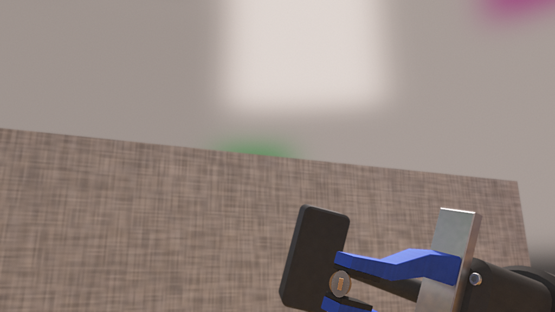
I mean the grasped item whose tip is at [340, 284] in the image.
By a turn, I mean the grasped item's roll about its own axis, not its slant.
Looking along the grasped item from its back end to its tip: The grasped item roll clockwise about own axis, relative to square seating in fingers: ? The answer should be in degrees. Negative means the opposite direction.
+5
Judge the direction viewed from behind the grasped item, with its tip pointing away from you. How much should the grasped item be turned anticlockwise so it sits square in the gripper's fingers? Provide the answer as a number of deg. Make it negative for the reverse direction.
+5
